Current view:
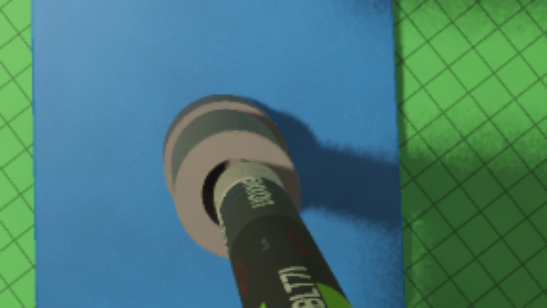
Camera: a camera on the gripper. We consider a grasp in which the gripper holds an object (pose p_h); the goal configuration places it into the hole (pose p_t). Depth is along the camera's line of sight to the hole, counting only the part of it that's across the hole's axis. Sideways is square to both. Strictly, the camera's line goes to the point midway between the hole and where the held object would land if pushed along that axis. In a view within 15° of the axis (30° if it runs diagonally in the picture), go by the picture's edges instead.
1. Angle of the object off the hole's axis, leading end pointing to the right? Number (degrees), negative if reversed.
0

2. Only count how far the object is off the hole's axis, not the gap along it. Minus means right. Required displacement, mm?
2.4 mm

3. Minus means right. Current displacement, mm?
-2.4 mm

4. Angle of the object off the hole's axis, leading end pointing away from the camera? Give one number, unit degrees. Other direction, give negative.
0

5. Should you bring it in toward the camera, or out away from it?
In toward the camera

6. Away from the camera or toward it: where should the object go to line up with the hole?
Toward it

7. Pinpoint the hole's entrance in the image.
(237, 195)

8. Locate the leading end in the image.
(248, 195)

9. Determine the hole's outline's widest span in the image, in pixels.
74 px

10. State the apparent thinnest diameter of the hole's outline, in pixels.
71 px

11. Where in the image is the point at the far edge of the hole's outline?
(251, 229)

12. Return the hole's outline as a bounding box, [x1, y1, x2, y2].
[201, 158, 273, 231]

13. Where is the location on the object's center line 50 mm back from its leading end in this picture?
(284, 283)

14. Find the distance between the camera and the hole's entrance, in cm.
21.1 cm

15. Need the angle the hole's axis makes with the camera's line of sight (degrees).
18 deg

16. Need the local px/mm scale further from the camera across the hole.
4.3

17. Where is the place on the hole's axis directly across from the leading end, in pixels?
(237, 195)

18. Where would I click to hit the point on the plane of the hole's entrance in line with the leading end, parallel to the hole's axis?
(248, 195)
